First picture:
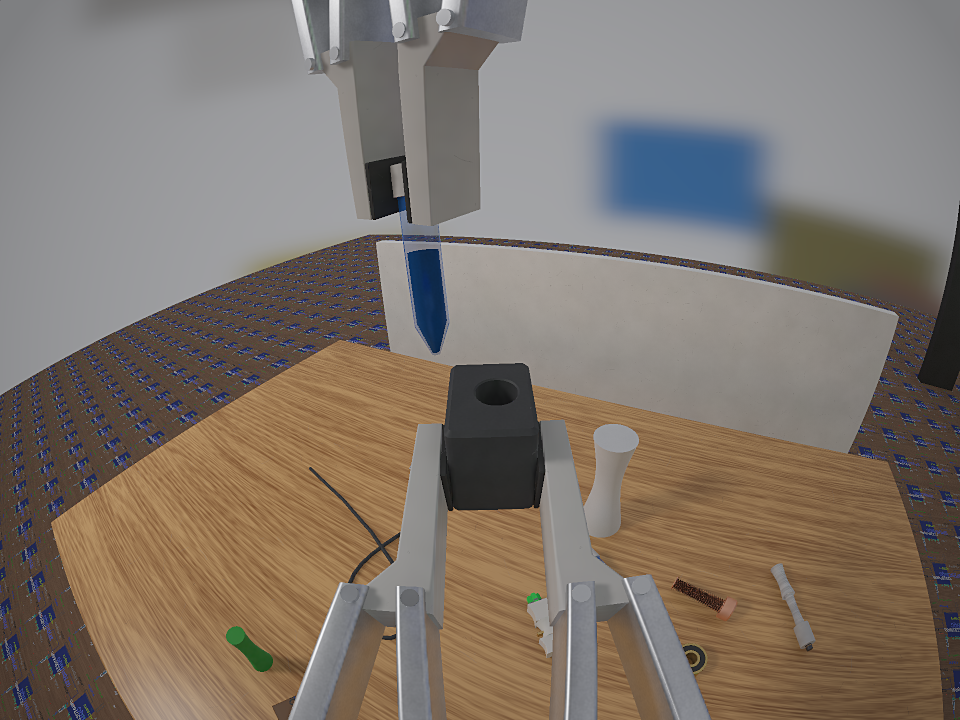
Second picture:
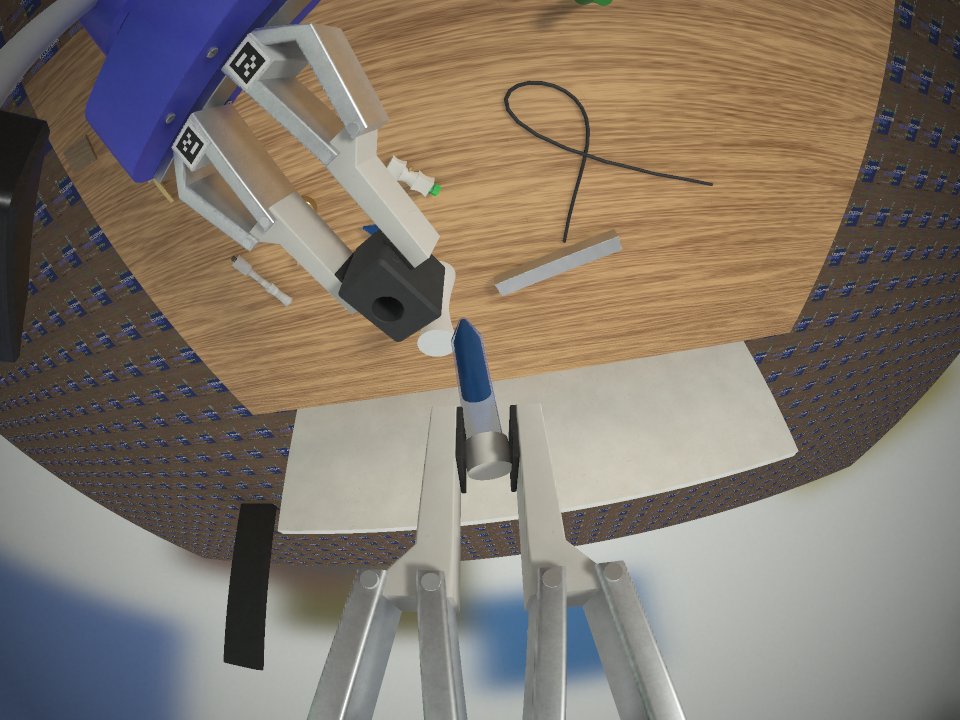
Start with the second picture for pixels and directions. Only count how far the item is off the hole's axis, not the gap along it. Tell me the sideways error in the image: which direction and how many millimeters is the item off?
Right, 30.5 mm

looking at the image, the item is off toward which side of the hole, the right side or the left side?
the right side

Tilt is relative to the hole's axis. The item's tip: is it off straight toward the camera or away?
Toward, by 4.1°.

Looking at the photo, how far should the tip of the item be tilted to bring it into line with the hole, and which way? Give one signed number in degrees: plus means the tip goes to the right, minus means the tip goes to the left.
9.0°

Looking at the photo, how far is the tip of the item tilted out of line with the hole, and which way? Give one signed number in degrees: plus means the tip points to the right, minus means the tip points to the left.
-9.0°

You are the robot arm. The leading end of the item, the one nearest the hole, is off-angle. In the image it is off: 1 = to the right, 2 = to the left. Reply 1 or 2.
2
